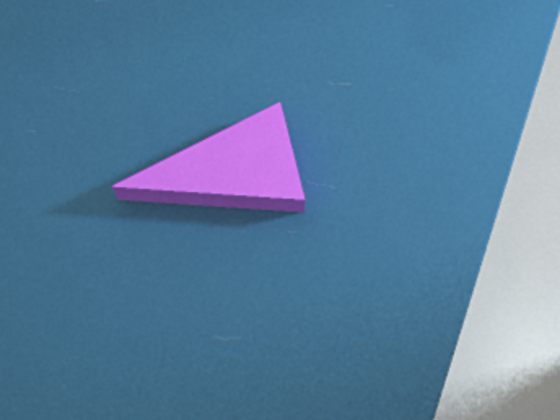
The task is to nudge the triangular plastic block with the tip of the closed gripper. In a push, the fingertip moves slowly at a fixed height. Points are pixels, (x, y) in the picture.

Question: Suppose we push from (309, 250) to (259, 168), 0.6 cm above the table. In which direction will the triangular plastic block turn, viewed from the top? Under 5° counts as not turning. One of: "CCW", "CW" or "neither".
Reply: CCW
